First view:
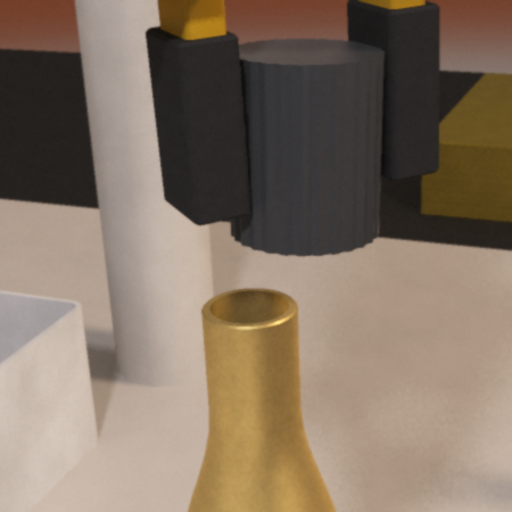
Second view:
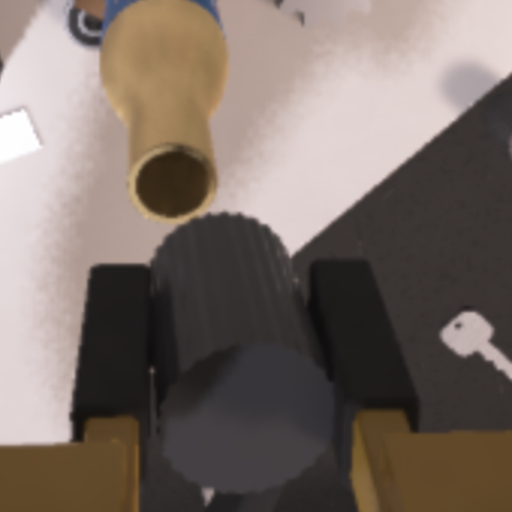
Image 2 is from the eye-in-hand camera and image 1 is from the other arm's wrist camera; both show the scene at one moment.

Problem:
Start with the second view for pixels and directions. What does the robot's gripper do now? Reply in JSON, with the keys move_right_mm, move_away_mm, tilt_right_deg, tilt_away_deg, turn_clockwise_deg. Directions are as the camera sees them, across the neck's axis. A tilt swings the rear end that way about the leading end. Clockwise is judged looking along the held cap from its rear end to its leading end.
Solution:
{"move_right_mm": -6.4, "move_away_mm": -8.5, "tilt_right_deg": -2, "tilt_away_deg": 0, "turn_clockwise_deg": 0}
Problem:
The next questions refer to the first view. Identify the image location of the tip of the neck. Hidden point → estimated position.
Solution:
[249, 306]
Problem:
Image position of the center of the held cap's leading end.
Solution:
[304, 230]
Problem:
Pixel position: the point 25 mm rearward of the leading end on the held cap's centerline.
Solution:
[304, 77]
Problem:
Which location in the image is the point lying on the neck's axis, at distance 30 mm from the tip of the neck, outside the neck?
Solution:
[240, 137]
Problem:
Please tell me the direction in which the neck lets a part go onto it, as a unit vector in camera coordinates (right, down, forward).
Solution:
[0.02, 0.91, 0.42]
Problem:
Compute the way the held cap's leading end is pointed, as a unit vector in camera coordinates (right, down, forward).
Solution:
[0.00, 0.92, 0.39]
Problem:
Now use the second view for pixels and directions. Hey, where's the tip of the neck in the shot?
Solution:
[172, 184]
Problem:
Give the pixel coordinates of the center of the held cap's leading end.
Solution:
[219, 276]
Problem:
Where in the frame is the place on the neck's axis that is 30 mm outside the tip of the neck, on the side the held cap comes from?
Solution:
[180, 300]
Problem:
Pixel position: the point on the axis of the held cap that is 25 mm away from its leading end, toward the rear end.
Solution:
[243, 396]
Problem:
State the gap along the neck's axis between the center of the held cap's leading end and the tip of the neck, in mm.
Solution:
15 mm
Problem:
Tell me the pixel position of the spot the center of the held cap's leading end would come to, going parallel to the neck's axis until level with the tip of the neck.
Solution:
[211, 221]
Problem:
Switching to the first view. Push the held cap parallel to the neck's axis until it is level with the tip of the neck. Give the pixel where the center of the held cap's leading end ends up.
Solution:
[307, 314]
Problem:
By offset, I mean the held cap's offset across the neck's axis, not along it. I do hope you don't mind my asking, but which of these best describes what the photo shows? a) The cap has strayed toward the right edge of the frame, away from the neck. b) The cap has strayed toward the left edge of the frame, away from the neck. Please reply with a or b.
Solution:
a
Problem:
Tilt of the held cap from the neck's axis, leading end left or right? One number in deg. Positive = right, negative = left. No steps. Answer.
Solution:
-2
